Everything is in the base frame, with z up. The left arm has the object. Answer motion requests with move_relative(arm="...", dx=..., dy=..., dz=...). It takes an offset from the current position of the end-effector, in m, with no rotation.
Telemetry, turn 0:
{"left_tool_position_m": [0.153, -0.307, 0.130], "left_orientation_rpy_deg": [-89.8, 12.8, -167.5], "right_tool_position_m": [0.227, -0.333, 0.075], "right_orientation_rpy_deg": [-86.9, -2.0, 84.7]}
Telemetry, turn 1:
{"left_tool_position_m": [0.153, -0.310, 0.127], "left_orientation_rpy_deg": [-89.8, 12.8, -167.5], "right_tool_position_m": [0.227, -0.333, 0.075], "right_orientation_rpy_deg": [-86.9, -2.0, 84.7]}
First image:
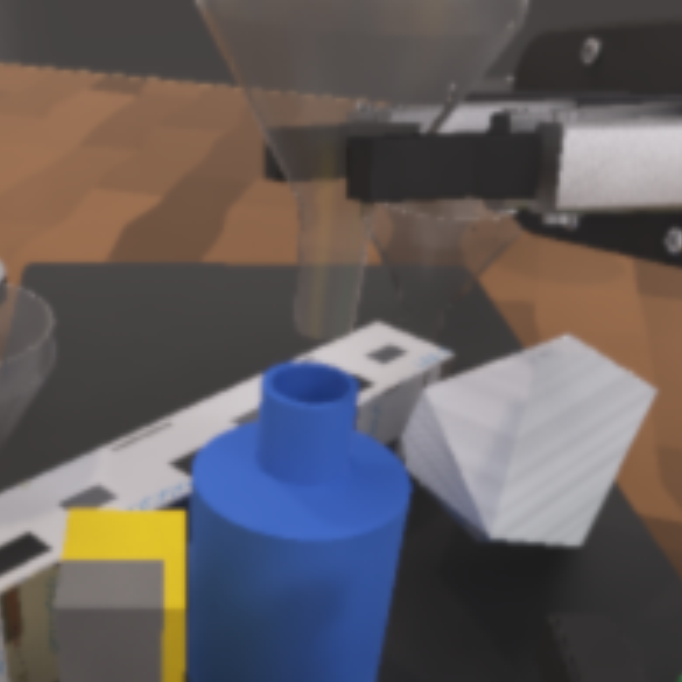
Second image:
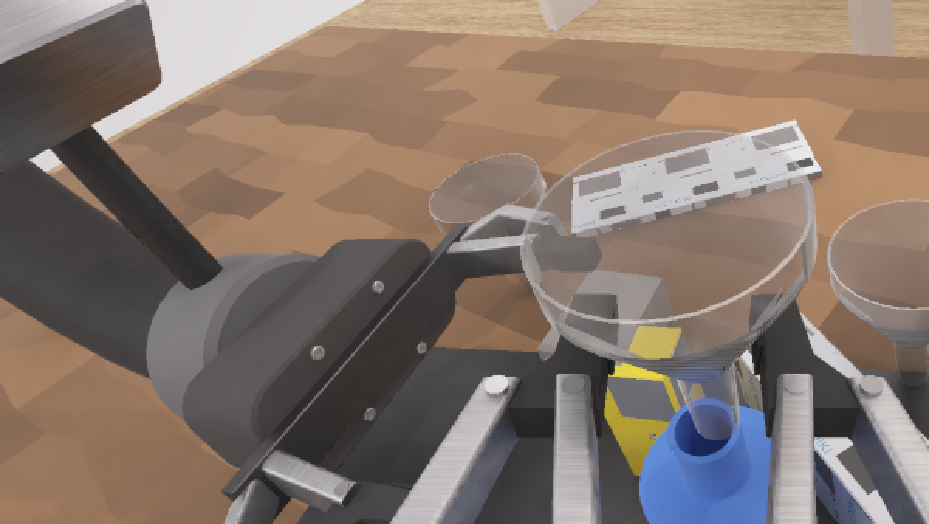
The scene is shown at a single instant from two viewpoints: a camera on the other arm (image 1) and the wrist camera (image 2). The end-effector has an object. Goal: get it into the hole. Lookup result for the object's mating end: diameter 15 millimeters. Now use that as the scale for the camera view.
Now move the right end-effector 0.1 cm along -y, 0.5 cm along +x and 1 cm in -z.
move_relative(arm="right", dx=0.005, dy=-0.001, dz=-0.010)
